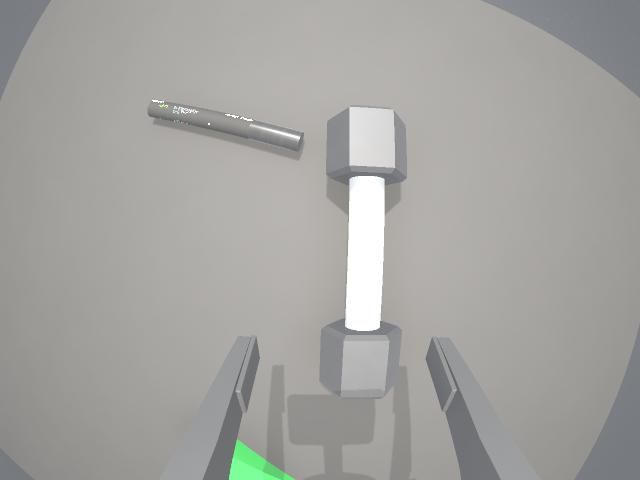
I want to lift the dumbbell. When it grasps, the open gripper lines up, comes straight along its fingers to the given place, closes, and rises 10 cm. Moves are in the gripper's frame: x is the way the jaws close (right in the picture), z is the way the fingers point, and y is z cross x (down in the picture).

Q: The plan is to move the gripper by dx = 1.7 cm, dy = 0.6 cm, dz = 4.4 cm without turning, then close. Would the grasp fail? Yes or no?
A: Yes
